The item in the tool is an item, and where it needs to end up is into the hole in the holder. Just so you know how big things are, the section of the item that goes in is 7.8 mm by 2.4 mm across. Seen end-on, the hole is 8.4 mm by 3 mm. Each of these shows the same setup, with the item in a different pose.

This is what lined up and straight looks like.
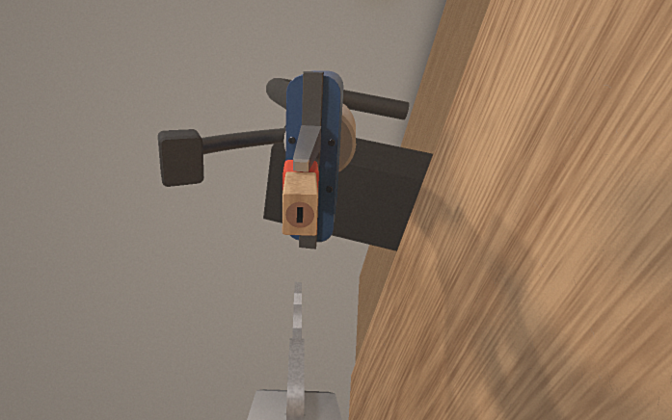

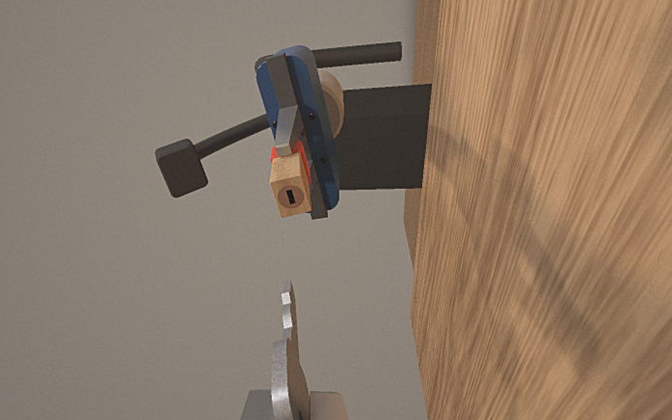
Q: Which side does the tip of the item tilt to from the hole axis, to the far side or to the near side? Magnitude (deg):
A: Far side, 4.8°
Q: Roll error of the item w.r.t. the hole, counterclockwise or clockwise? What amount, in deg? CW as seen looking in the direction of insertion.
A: Counterclockwise, 2.1°
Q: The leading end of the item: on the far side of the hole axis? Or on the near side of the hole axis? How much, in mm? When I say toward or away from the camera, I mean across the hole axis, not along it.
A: Near side, 3.3 mm
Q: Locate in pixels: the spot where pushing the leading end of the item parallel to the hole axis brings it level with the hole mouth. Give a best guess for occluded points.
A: (289, 191)

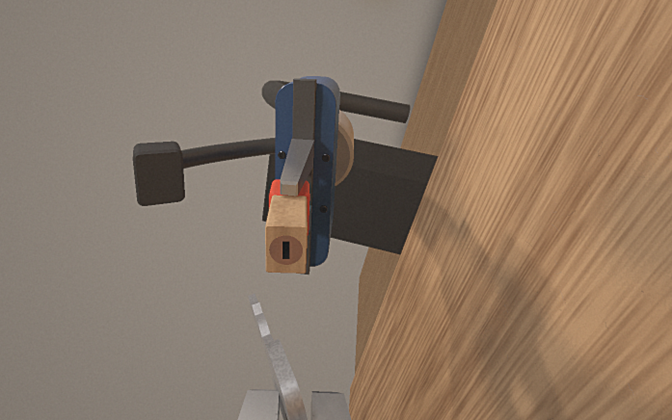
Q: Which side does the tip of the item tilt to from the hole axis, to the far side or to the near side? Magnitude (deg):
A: Far side, 8.2°
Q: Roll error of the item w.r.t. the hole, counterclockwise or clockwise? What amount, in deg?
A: Counterclockwise, 9.8°
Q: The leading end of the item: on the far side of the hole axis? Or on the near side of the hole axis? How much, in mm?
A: Far side, 2.1 mm
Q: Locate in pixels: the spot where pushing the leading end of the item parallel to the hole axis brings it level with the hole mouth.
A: (261, 251)

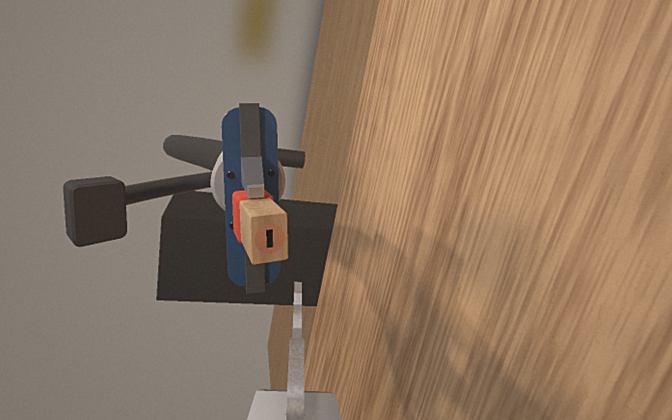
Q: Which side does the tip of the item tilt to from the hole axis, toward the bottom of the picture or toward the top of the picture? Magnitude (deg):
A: Up, 10.8°
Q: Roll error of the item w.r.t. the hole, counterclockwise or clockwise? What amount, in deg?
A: Clockwise, 0.6°
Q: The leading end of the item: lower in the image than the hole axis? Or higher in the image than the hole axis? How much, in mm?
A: Lower, 2.3 mm
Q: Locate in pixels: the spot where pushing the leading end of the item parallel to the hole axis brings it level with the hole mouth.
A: (269, 243)

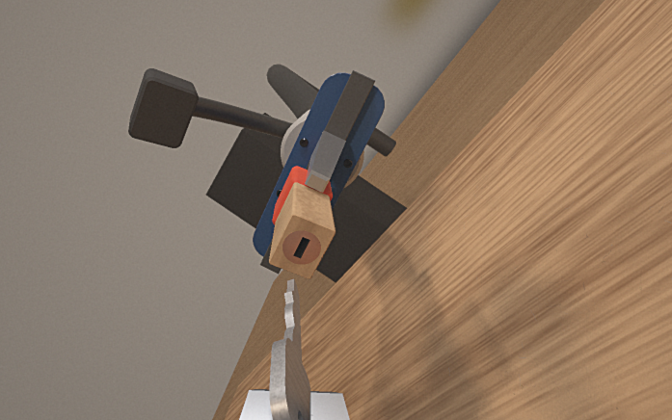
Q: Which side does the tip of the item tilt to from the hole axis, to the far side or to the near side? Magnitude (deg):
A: Near side, 1.2°
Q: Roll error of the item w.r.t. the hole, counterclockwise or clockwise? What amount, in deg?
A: Counterclockwise, 43.4°
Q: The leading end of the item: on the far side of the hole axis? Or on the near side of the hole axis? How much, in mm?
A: Far side, 7.4 mm
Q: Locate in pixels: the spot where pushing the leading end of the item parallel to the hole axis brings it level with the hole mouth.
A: (292, 265)

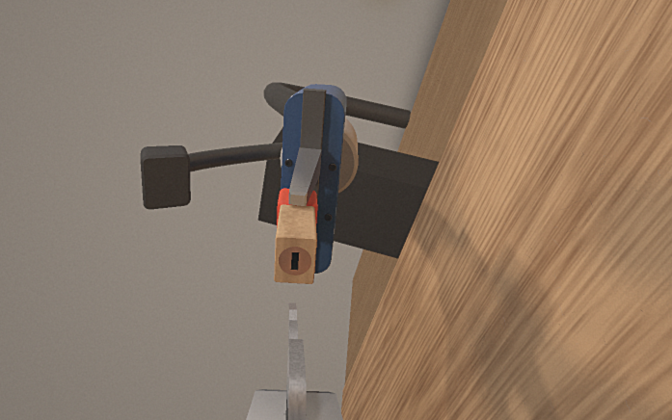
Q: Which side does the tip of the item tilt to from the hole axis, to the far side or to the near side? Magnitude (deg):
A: Far side, 11.9°
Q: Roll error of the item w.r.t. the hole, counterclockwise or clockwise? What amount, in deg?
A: Counterclockwise, 0.4°
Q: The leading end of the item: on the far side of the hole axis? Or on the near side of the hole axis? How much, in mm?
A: Near side, 0.1 mm
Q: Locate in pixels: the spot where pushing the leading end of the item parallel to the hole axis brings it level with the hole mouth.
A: (294, 260)

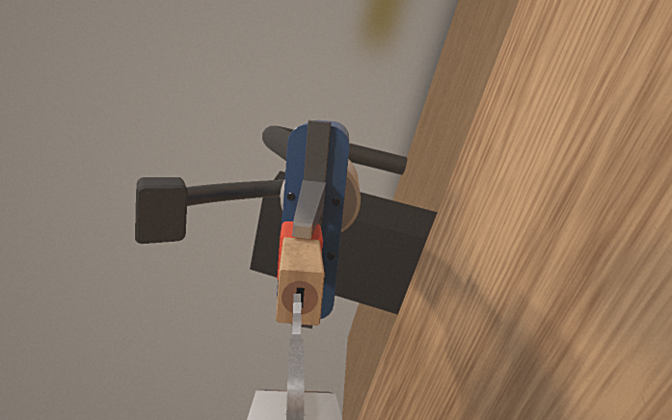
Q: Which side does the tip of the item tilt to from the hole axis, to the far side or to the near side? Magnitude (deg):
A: Near side, 1.3°
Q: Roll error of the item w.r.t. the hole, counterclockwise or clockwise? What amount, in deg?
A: Counterclockwise, 3.1°
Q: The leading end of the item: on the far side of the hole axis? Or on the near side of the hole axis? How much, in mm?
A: Near side, 7.7 mm
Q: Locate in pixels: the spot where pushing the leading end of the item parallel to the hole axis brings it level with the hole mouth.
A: (297, 278)
